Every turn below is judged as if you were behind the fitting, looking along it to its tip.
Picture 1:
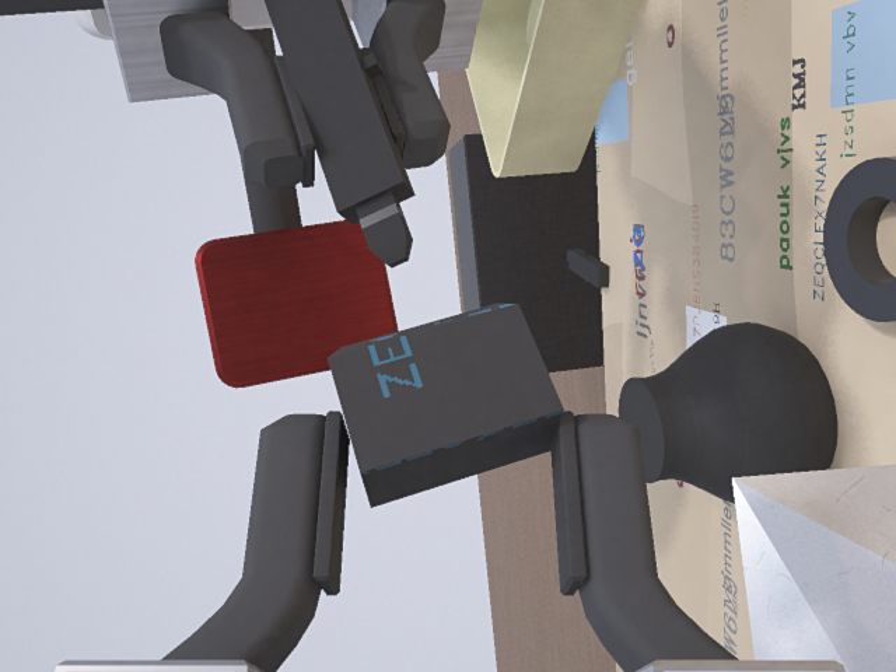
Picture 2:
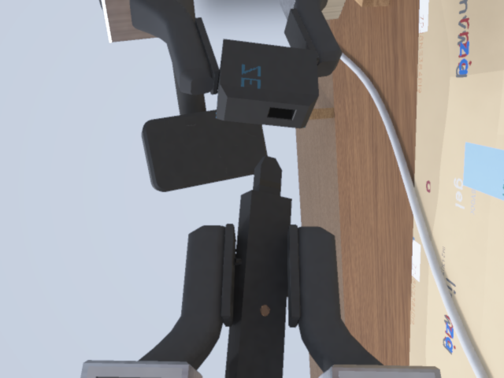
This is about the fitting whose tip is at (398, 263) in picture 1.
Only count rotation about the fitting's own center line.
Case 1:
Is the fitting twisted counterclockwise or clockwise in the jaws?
clockwise
